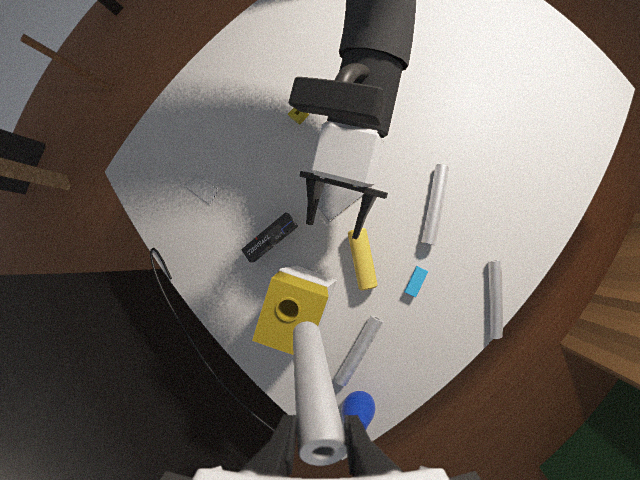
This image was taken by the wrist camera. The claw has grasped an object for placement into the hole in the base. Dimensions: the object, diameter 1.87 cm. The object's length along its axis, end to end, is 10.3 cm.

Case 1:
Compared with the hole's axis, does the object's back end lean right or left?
Right
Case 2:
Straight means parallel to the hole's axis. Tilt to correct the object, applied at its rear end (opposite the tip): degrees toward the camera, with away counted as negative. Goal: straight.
5.4°
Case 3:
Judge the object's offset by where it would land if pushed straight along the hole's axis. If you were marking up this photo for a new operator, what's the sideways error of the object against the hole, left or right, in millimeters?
Right, 18.7 mm
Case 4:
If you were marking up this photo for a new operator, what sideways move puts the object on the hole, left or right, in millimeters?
Left, 18.7 mm
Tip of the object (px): [306, 333]
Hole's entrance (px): [288, 309]
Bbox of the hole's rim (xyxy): [277, 299, 298, 319]
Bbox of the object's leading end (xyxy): [292, 321, 319, 345]
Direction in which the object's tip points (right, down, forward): [-0.10, -0.13, 0.99]
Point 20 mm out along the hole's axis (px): [285, 316]
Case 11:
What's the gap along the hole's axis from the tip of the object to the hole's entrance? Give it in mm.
Unclear at this size: roughly 42 to 69 mm. A closer look would settle it.
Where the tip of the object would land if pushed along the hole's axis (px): [309, 311]
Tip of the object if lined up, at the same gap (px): [278, 332]
